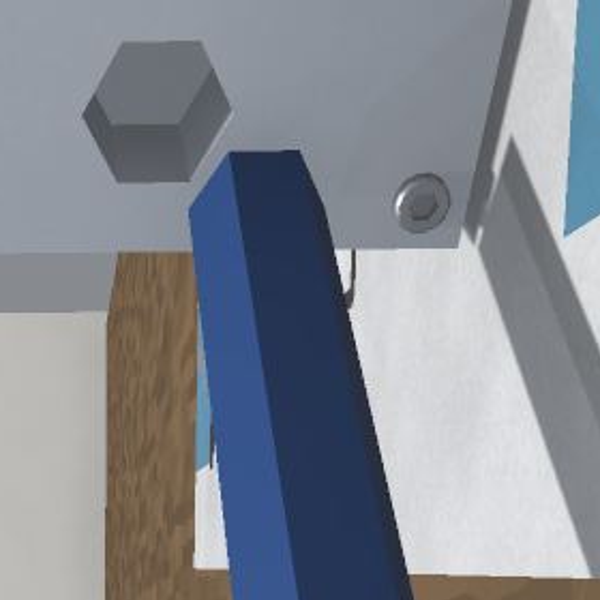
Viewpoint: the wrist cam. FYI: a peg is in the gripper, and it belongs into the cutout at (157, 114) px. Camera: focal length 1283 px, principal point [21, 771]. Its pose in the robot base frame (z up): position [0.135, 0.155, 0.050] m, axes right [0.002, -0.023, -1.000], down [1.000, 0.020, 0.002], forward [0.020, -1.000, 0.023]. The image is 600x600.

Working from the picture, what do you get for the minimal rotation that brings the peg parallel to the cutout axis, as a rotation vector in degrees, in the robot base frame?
[0, 0, 10]
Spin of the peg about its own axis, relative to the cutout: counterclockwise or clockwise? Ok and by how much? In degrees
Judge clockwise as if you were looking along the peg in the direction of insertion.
0°
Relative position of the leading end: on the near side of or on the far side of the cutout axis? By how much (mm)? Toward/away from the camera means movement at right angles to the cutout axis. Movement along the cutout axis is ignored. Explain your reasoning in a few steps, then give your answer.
Leading end at [256, 208], cutout at [157, 114]
Gap along the axis ≈ 3.6 mm
Pushed straight in, it lands at [252, 196]
Its miss has a component of 109.6 px to the far side
Scale that way ≈ 9.1 px/mm
Offset = 109.6 / 9.1 = 12.0 mm
Answer: 12.0 mm to the far side
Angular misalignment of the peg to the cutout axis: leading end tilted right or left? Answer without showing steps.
right
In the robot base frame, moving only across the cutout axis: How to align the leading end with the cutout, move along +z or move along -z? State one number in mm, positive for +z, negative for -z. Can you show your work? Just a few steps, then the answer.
Move right ≈ -7.9 mm, along [-0.23, 0.22, -0.95]
Move to the far side ≈ -12.0 mm, along [0.69, -0.65, -0.32]
z: -7.9 × -0.95 + -12.0 × -0.32 = 11.3 mm
Answer: 11.3
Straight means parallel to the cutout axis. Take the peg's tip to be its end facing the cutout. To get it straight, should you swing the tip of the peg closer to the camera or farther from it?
farther
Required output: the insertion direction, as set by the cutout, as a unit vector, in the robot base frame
[-0.68, -0.73, 0.00]
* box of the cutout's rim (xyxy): [86, 40, 229, 183]
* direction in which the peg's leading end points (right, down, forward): [0.01, -0.81, 0.59]
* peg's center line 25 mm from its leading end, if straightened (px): [285, 306]
